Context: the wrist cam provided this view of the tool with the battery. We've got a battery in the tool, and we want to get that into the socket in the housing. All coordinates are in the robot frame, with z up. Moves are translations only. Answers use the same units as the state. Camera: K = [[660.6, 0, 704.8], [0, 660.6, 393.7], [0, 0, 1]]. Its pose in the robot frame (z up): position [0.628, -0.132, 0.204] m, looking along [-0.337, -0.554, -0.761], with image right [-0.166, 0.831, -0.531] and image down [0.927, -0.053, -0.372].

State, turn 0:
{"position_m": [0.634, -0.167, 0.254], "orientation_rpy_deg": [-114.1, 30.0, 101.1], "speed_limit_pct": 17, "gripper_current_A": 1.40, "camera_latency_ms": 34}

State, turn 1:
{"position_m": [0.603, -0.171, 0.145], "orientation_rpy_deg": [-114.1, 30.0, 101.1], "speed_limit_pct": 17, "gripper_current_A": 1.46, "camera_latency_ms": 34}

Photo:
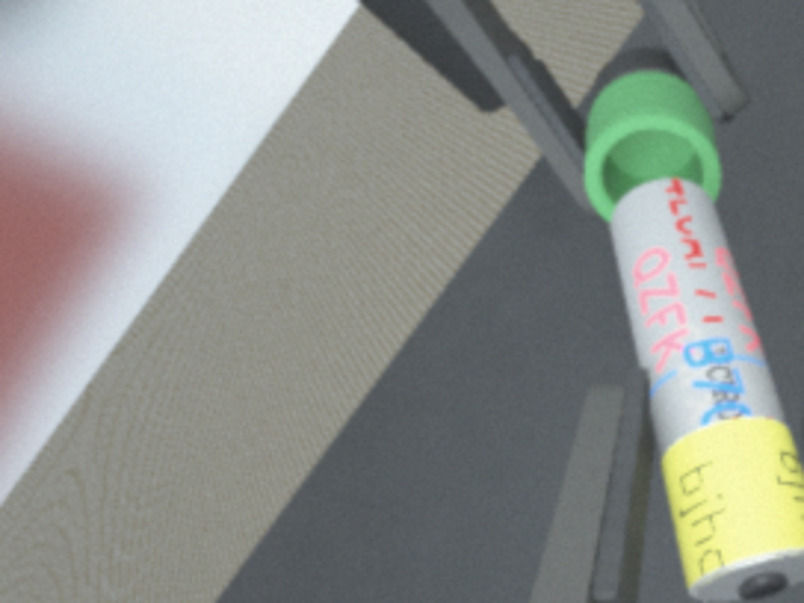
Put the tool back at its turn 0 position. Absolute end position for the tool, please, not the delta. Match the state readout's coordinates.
[0.634, -0.167, 0.254]
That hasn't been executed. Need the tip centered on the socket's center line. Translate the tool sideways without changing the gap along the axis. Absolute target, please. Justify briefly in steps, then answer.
Now at [0.603, -0.171, 0.145]
Move by [0.002, -0.003, -0.004]
x: 0.603 + 0.002 = 0.605
y: -0.171 - 0.003 = -0.174
z: 0.145 - 0.004 = 0.141
=> [0.605, -0.174, 0.141]
